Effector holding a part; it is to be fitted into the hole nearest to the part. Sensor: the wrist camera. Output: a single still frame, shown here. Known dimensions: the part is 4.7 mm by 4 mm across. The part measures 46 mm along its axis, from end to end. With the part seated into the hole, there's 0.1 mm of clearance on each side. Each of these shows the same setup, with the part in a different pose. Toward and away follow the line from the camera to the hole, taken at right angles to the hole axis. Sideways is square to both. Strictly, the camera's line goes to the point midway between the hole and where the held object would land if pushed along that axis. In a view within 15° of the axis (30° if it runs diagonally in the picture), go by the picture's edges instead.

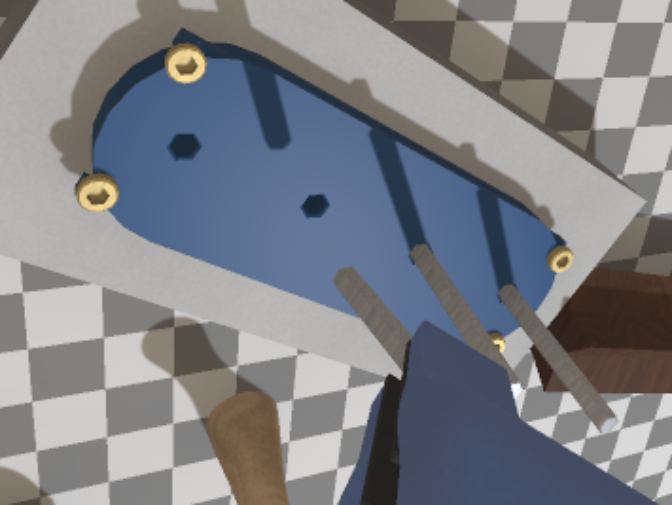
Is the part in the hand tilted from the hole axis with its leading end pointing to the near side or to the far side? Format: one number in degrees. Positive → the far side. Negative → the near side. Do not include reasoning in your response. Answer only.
3.9

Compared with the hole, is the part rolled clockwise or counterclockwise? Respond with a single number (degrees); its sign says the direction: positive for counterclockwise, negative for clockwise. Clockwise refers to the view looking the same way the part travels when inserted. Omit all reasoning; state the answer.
0.0

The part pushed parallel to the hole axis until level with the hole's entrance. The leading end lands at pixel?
(311,211)

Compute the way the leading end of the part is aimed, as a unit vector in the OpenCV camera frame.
[-0.49, -0.30, 0.82]

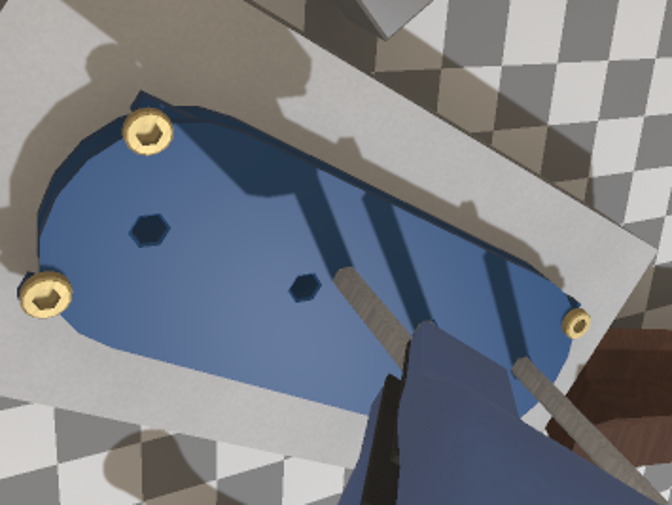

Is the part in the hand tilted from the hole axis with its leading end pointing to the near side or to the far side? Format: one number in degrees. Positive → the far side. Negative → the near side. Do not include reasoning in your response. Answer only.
0.6

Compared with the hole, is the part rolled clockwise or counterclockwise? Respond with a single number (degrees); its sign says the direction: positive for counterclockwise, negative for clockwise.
3.0

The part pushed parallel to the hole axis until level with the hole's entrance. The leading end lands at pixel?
(344,276)

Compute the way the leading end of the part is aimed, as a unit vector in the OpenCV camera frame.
[-0.49, -0.30, 0.82]

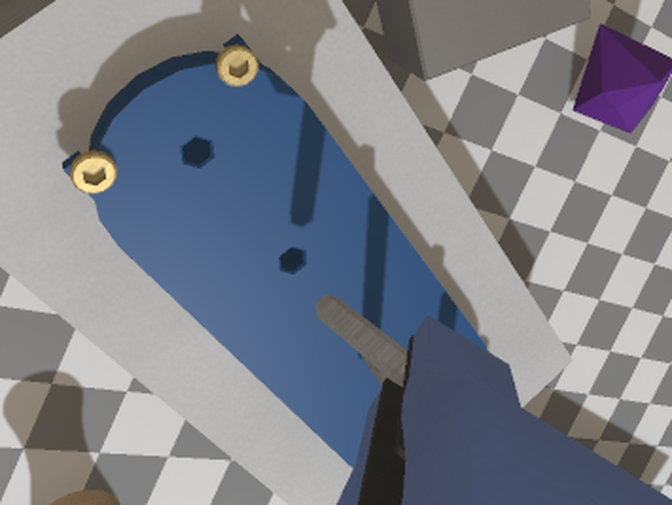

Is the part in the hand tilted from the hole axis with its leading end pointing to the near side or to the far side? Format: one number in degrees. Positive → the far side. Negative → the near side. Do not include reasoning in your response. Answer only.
3.5

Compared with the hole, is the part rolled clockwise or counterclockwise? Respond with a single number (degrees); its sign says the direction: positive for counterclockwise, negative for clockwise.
-0.7

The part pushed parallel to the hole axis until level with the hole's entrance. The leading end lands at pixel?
(301,269)

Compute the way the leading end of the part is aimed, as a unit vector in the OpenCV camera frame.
[-0.58, -0.17, 0.80]

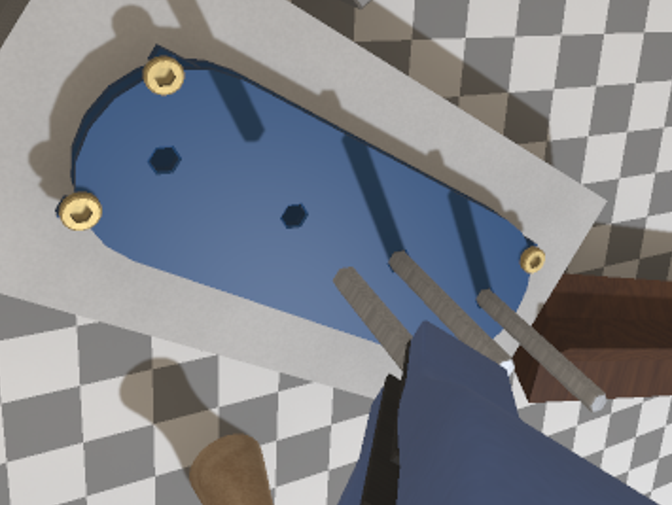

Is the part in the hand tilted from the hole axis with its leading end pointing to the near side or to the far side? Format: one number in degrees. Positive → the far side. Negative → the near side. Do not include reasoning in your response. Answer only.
0.0

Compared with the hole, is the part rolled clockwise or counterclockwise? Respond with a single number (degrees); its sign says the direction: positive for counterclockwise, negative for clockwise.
0.0

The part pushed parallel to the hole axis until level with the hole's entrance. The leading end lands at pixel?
(294,216)

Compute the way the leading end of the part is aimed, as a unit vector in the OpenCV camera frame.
[-0.49, -0.30, 0.82]

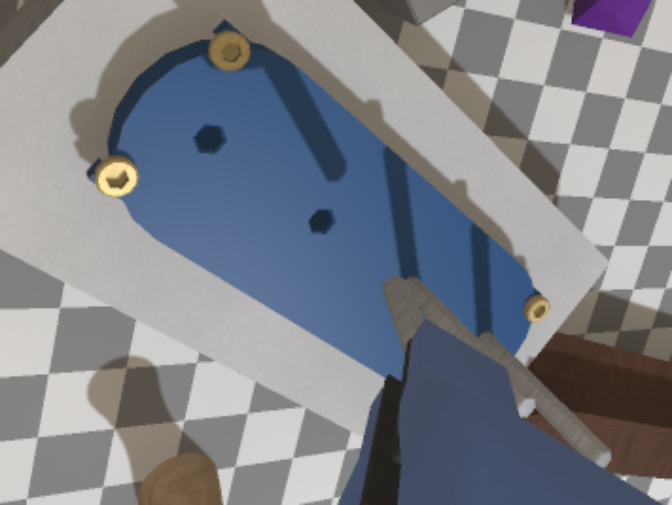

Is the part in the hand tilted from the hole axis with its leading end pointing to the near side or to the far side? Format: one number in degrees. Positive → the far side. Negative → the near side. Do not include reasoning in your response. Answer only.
16.9

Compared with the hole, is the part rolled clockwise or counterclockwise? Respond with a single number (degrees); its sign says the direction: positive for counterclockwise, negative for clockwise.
-11.4

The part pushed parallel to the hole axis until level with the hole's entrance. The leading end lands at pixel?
(350,239)

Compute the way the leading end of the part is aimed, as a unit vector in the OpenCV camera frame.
[-0.22, -0.20, 0.96]

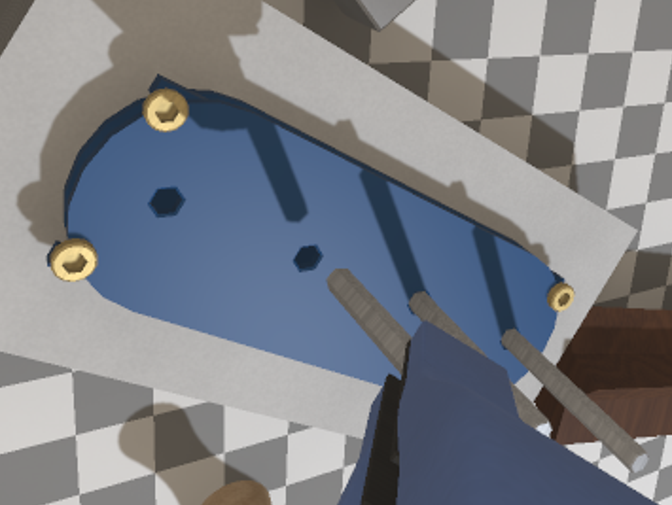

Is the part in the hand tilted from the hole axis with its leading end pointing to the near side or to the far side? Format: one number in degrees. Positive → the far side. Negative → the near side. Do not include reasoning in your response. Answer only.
-1.9

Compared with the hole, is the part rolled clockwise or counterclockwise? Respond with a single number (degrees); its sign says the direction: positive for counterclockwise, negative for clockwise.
-13.0

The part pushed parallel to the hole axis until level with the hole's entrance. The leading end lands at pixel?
(314,249)

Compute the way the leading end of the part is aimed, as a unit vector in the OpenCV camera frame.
[-0.53, -0.30, 0.79]

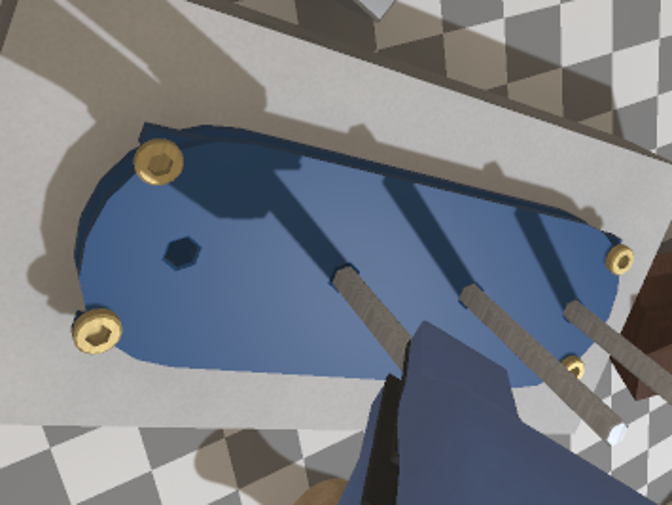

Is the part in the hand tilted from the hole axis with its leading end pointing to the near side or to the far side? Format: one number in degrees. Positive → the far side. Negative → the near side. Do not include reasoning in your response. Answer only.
0.1

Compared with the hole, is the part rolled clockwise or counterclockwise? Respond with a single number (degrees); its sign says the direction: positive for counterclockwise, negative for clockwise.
0.0

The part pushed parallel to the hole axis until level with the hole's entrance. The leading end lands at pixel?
(344,277)

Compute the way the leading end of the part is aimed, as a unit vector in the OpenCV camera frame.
[-0.49, -0.30, 0.82]

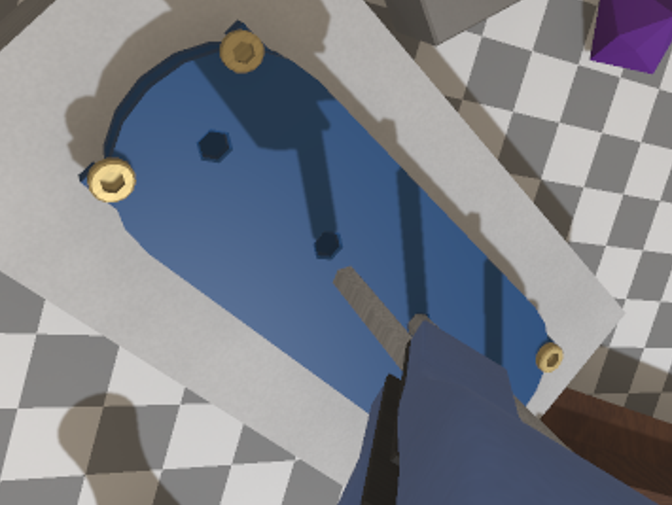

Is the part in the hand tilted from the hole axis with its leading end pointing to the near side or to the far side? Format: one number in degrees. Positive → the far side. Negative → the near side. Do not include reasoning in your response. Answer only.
-2.1

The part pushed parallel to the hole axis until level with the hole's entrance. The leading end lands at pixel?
(329,260)

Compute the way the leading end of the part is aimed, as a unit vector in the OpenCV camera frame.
[-0.49, -0.30, 0.82]
